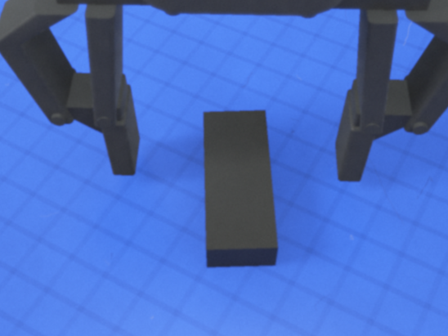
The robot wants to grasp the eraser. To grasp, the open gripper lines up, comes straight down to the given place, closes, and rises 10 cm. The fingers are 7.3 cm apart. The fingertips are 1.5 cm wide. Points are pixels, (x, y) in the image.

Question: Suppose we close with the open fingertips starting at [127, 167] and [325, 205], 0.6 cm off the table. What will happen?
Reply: It's held firmly, and lifts cleanly.
